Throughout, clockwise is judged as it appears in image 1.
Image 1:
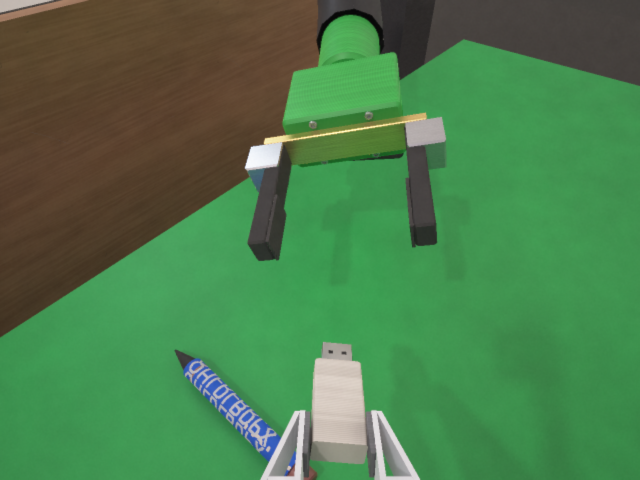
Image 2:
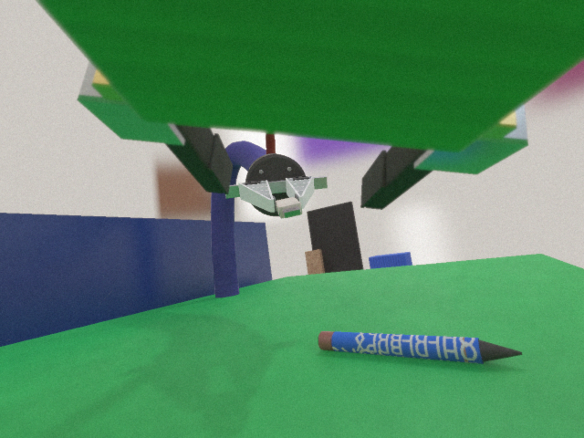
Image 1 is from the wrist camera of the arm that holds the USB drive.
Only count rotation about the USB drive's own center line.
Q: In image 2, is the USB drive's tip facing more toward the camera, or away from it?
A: Toward
